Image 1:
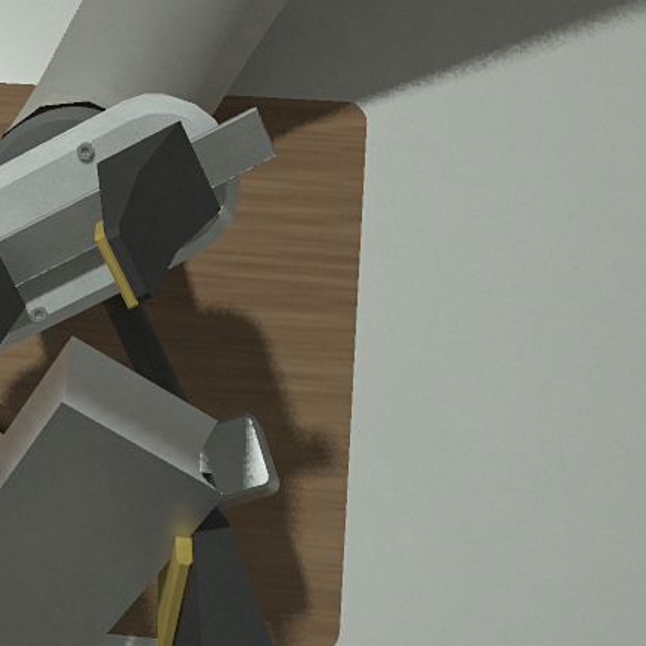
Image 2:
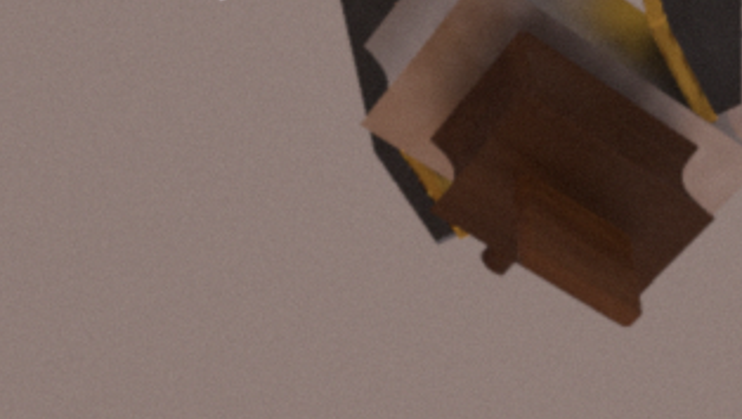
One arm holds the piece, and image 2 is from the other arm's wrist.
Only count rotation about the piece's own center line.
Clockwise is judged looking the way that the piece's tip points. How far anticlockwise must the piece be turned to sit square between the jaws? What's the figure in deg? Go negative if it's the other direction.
24.9
